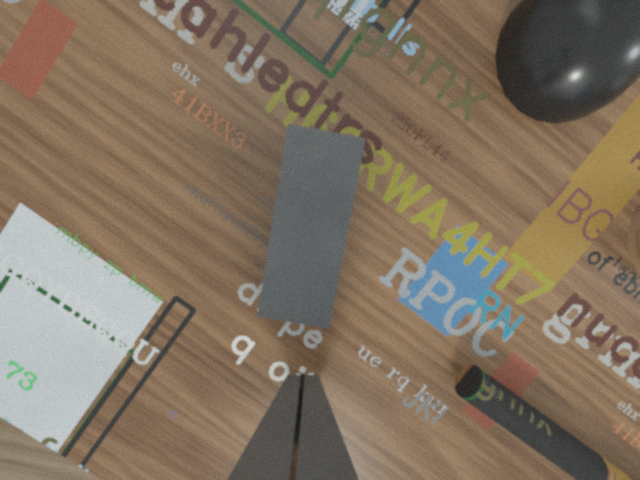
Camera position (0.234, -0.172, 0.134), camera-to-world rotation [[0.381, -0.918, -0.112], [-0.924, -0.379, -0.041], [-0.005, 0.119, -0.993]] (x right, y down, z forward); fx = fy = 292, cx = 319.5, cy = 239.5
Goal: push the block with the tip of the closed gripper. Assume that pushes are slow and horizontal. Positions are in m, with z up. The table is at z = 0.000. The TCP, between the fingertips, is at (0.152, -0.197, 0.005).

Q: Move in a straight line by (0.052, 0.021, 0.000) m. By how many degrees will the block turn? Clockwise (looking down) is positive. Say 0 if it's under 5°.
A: 0
